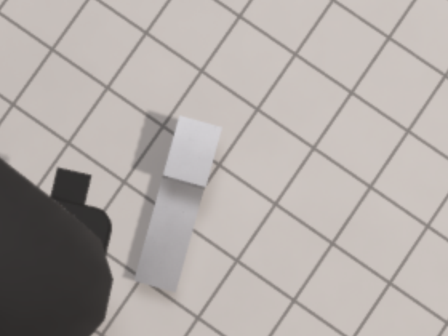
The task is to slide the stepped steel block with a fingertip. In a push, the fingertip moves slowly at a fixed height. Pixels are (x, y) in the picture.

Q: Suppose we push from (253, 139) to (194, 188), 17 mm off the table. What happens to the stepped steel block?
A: It slides along with almost no turn.
